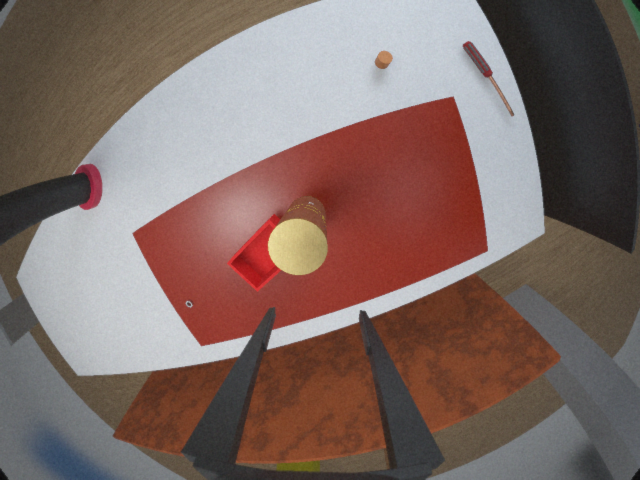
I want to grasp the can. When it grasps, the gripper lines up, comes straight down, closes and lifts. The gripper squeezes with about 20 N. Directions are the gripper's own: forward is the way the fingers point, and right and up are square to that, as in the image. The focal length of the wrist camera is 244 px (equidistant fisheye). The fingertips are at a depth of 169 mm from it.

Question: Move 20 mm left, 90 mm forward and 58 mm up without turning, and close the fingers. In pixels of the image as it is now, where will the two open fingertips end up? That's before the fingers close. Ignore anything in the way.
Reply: (269, 207) and (331, 208)

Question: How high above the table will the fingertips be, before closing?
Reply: 103 mm

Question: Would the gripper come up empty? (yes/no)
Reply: yes
